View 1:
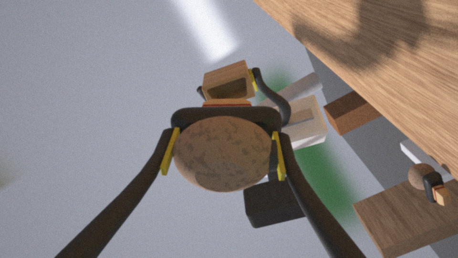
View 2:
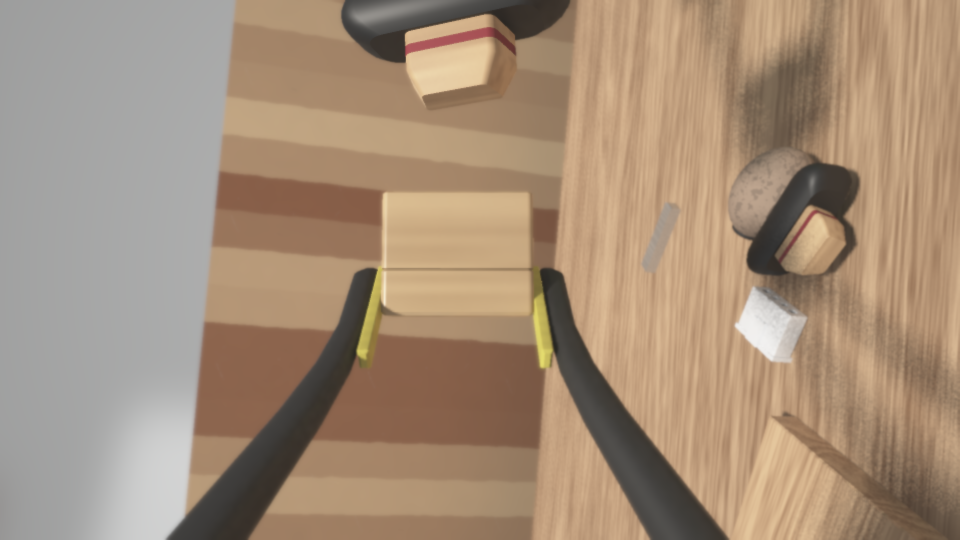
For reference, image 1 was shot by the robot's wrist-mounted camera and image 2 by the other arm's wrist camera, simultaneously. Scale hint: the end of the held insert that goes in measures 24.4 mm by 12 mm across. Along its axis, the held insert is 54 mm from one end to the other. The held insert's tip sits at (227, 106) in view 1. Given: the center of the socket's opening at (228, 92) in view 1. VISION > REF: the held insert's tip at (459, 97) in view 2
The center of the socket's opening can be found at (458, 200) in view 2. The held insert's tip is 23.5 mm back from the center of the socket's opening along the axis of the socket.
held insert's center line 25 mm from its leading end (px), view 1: (225, 132)
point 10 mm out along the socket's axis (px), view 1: (229, 99)
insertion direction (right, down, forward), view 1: [-0.02, -0.53, 0.85]
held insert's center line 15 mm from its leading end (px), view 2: (455, 31)
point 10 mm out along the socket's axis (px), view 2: (459, 154)
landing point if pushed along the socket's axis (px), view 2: (459, 203)
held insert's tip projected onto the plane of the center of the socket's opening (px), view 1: (227, 88)
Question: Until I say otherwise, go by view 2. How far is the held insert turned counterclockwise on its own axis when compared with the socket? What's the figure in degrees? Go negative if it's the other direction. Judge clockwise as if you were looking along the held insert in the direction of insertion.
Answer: -17
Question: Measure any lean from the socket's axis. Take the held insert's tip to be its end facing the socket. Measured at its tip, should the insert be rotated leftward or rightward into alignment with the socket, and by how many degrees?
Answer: Leftward, 3°
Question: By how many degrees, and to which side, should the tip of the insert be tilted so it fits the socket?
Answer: 3° to the left
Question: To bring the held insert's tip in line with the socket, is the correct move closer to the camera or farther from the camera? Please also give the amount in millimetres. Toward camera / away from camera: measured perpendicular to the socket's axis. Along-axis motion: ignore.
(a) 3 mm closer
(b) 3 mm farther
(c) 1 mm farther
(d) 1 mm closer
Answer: a
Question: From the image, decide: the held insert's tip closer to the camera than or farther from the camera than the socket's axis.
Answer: farther
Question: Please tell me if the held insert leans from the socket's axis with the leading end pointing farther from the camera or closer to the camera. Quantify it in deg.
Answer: 0°
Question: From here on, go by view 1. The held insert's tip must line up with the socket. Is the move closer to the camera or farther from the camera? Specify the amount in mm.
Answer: 3 mm farther
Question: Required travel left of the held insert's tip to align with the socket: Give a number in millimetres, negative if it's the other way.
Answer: -1
